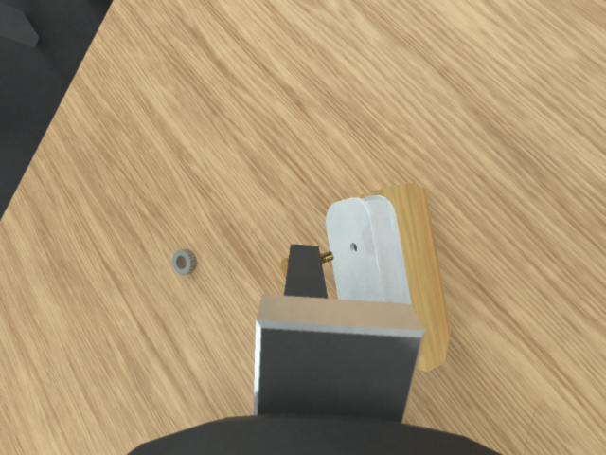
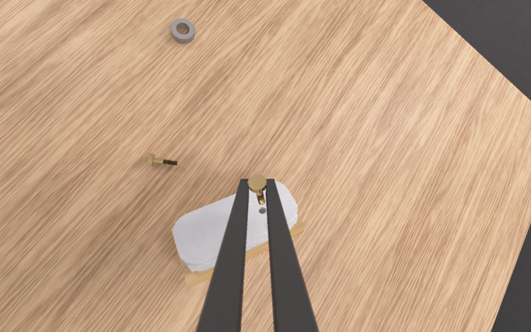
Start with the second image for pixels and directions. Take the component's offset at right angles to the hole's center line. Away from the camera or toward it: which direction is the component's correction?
Away from the camera.

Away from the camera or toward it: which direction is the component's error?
Toward the camera.

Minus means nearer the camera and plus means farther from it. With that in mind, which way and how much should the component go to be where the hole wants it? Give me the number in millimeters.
+1.8 mm

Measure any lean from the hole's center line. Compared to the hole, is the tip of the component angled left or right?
Right.
